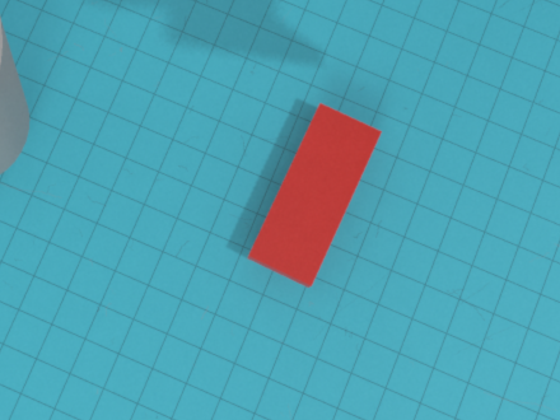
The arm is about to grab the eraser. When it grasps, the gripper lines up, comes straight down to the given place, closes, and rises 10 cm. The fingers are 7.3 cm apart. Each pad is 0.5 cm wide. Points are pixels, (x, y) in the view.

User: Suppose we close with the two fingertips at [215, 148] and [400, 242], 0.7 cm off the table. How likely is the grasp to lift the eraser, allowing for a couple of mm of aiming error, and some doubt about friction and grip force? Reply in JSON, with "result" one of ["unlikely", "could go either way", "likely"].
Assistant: {"result": "likely"}
